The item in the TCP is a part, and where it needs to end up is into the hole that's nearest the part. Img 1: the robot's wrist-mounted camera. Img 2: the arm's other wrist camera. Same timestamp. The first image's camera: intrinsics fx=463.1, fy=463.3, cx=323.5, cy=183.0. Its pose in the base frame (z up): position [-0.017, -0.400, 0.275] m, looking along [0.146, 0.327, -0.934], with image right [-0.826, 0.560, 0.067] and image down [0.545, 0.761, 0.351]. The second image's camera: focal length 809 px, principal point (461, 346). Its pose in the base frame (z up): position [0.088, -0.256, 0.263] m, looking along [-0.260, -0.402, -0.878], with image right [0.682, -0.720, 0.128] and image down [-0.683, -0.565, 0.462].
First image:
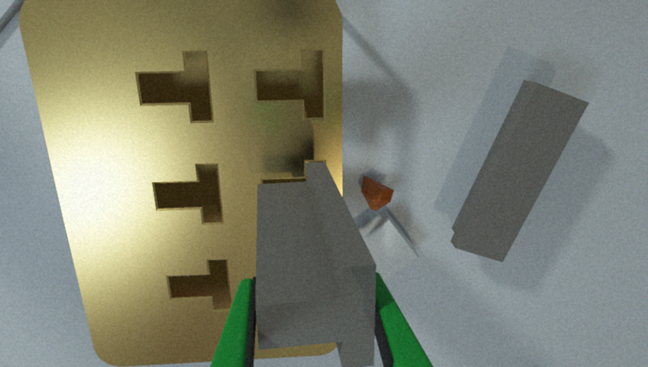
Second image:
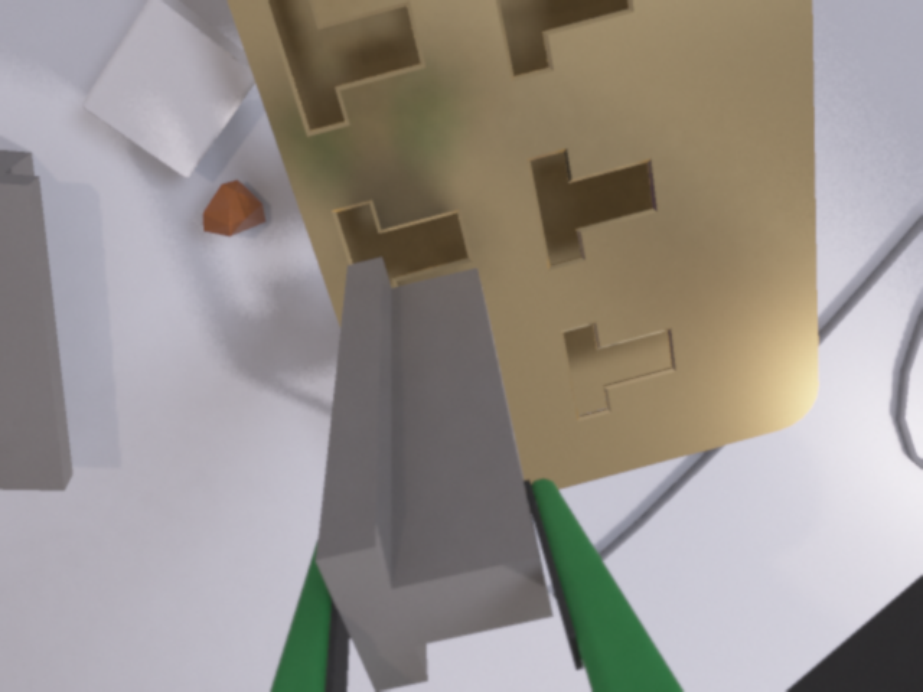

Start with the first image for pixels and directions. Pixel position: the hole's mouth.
(294, 191)
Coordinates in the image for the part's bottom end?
(292, 196)
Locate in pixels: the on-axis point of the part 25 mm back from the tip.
(295, 215)
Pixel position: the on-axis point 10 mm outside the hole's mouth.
(294, 198)
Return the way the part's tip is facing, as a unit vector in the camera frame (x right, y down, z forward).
[-0.13, -0.31, 0.94]
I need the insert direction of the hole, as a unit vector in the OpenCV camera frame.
[-0.07, -0.35, 0.93]
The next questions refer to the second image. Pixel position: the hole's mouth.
(408, 251)
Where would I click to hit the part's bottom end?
(423, 304)
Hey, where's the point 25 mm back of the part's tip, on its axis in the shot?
(427, 352)
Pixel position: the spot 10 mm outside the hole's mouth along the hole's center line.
(410, 264)
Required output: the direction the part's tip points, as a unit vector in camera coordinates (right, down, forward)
[-0.07, -0.51, 0.86]
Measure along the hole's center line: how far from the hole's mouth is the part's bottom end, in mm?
23 mm
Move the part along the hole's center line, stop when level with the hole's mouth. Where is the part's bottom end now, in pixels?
(416, 271)
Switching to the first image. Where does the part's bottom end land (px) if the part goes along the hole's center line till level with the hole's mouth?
(292, 179)
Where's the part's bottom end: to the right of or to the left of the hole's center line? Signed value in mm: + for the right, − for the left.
-1
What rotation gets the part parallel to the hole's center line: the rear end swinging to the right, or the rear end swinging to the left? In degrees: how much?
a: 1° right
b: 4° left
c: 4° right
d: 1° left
b
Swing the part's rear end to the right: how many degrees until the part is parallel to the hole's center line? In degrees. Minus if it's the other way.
-4
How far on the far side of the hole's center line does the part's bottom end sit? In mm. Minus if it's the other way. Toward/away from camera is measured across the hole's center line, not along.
-7
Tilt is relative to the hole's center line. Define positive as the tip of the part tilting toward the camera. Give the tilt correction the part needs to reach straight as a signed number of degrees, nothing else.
2
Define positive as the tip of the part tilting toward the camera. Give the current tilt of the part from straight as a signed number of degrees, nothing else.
-2
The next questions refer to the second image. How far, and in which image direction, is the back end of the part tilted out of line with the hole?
4° to the left
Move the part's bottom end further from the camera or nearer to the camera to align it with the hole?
Nearer
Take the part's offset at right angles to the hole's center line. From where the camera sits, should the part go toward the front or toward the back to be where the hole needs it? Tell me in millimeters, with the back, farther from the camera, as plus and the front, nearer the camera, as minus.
-7 mm
